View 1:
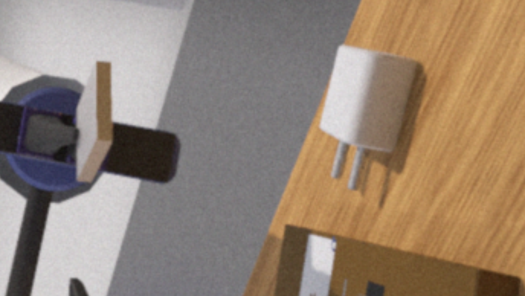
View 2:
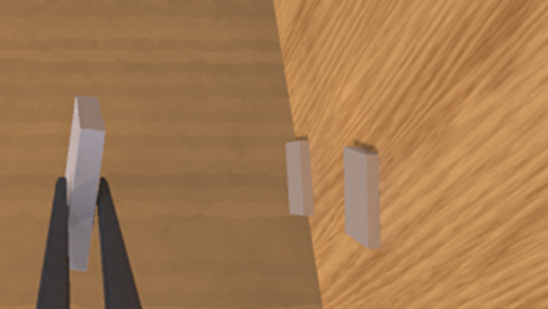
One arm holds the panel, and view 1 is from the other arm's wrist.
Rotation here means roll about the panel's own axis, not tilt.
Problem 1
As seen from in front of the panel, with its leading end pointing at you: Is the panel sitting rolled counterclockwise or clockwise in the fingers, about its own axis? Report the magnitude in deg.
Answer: 7° counterclockwise
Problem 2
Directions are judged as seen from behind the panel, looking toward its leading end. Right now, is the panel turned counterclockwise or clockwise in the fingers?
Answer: clockwise
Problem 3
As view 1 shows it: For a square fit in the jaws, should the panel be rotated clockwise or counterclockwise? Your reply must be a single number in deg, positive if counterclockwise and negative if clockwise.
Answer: -7
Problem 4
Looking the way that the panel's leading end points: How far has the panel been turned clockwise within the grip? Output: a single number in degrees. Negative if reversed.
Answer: +7
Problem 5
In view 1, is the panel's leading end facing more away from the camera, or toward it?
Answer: toward
